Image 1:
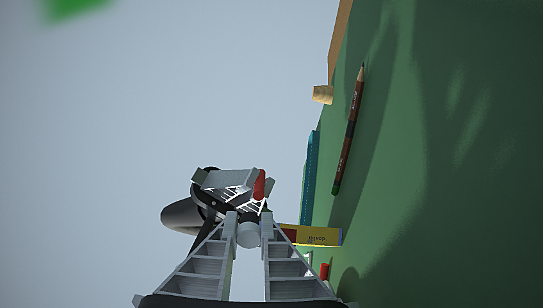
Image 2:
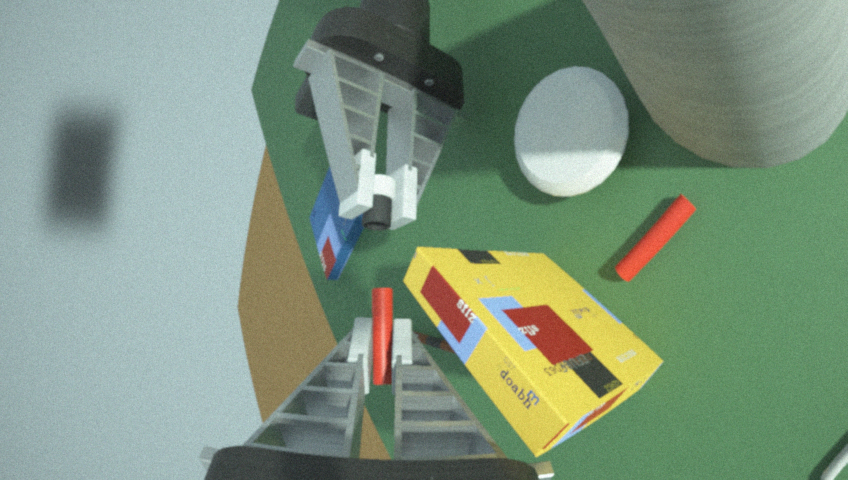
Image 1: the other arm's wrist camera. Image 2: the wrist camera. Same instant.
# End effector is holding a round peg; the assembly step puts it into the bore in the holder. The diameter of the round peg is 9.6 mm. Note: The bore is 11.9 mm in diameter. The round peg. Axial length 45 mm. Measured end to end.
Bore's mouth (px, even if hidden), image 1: (249, 218)
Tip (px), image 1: (258, 196)
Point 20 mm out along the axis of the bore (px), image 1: (250, 204)
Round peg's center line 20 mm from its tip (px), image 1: (259, 184)
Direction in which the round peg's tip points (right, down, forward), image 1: [-0.01, 0.36, -0.93]
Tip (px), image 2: (382, 289)
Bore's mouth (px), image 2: (376, 226)
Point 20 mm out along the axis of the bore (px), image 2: (374, 266)
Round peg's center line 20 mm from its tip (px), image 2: (382, 331)
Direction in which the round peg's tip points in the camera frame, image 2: [-0.03, -0.96, 0.28]
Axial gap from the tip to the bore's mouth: 30.0 mm
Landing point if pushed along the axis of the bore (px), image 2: (384, 229)
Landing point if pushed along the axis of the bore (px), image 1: (257, 217)
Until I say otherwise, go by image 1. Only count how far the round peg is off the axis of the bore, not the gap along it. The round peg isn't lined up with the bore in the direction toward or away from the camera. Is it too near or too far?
Too near
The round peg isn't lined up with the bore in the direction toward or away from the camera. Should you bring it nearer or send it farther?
Farther
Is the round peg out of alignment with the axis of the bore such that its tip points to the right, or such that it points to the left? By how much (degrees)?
2 degrees left
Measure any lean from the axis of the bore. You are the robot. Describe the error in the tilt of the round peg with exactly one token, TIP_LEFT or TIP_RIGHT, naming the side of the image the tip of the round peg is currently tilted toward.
TIP_LEFT
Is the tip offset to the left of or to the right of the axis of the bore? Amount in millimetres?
5.9 mm right
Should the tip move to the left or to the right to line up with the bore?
Left
